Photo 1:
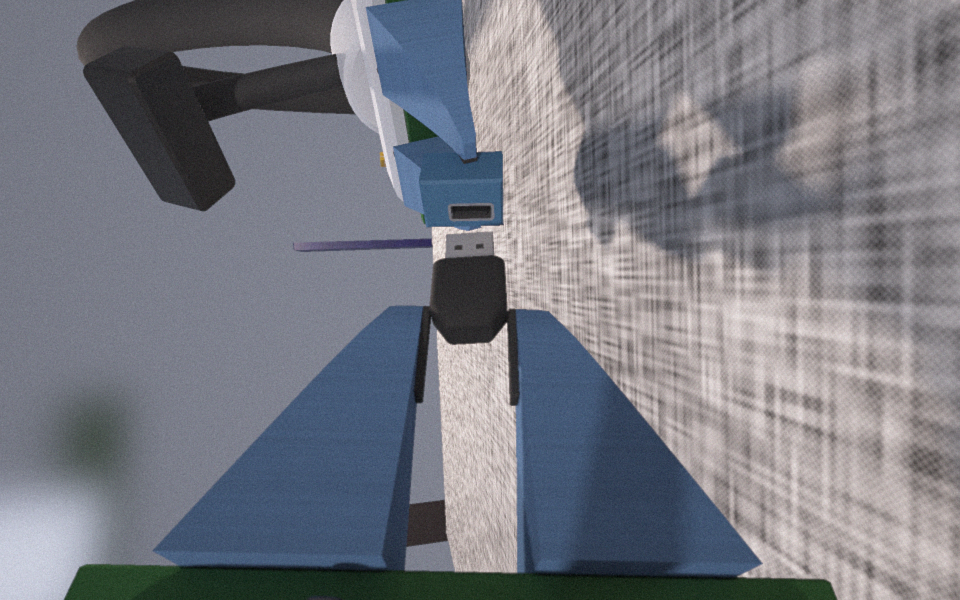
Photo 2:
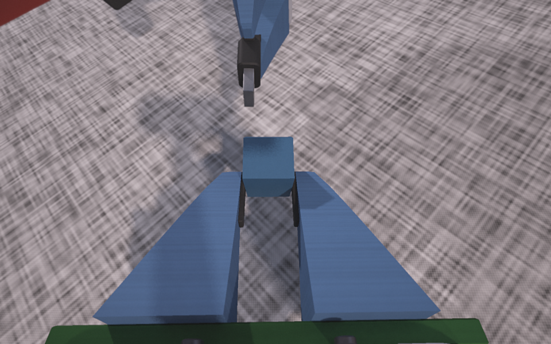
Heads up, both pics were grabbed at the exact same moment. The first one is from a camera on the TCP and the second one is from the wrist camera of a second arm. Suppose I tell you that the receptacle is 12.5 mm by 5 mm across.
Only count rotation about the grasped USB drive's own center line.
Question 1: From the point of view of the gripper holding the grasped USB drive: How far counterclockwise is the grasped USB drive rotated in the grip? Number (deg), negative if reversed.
+7

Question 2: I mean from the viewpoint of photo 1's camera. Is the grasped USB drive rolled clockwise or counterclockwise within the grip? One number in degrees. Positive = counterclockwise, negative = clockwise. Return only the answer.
+7
